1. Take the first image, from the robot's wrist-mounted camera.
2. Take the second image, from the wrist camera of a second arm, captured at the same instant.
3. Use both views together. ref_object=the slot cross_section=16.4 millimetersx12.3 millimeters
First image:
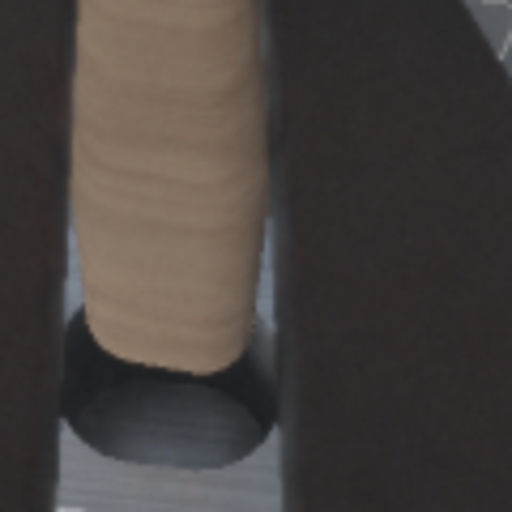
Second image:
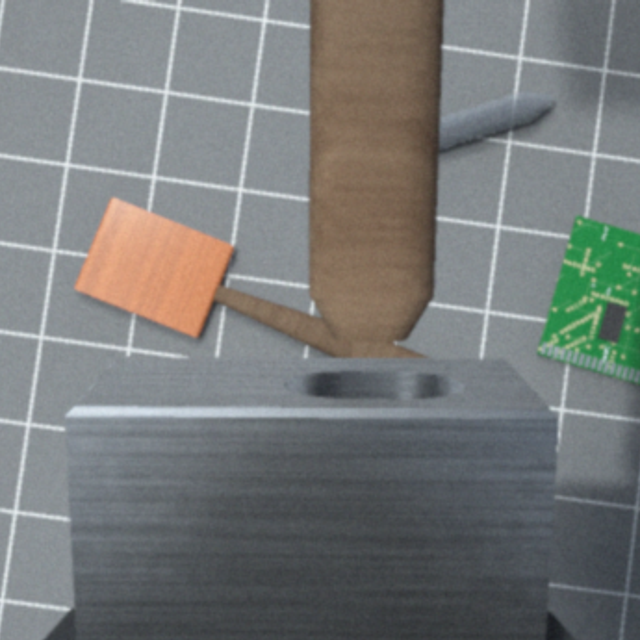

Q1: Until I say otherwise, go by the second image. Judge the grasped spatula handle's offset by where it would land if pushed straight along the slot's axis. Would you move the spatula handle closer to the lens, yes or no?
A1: Yes

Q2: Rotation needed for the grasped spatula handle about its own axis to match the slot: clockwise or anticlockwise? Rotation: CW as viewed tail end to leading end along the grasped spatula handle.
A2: anticlockwise
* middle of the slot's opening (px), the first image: [169, 375]
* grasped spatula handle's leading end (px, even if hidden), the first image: [169, 323]
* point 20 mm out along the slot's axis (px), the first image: [169, 312]
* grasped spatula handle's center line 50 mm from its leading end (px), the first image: [169, 117]
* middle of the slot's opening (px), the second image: [373, 384]
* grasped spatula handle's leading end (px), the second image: [370, 337]
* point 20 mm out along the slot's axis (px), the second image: [378, 159]
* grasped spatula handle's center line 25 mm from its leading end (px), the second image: [376, 54]
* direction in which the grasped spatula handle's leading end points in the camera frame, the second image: [-0.01, 0.97, 0.26]
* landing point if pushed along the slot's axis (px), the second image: [369, 378]
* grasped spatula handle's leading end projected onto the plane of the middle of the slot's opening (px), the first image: [169, 335]
